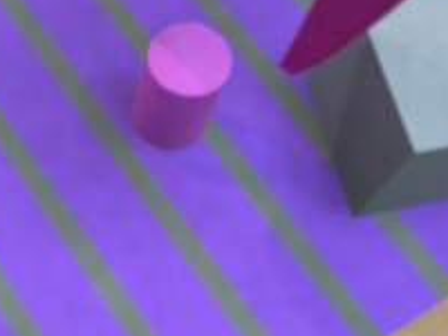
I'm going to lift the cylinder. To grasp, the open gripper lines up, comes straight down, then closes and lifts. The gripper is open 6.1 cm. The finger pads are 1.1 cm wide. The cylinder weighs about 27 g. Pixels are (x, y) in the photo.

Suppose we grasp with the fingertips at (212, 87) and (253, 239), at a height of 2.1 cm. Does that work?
No.
